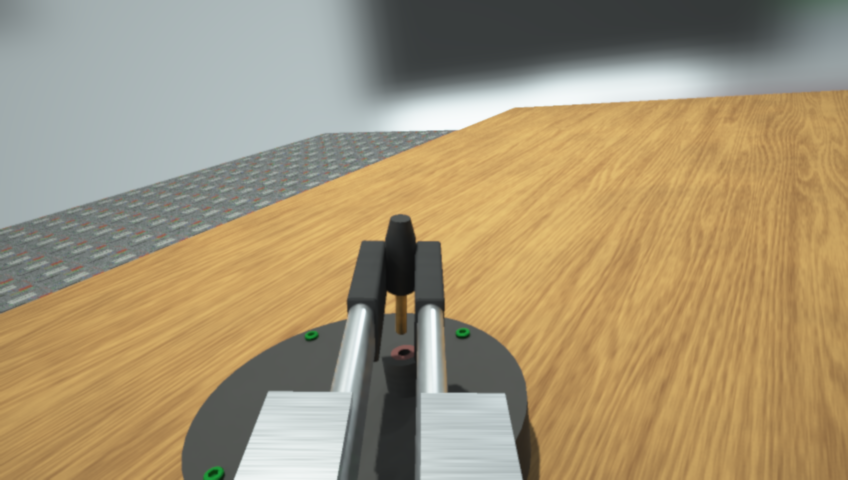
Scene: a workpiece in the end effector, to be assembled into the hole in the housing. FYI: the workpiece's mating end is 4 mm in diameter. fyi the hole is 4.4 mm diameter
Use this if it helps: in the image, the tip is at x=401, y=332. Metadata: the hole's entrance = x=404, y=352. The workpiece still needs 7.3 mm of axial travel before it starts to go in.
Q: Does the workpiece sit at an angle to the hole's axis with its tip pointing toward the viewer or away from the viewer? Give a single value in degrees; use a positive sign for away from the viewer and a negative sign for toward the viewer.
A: 6.0
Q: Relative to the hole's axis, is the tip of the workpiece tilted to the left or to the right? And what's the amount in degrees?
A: 7.2° left
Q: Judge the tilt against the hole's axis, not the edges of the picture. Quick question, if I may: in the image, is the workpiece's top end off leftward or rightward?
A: It is off 7.2° rightward.
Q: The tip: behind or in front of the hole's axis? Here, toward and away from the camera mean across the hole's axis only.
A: behind
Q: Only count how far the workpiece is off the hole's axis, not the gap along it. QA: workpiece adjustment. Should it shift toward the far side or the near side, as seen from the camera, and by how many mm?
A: Near side, 1 mm
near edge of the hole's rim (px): x=404, y=355
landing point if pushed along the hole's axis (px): x=404, y=350
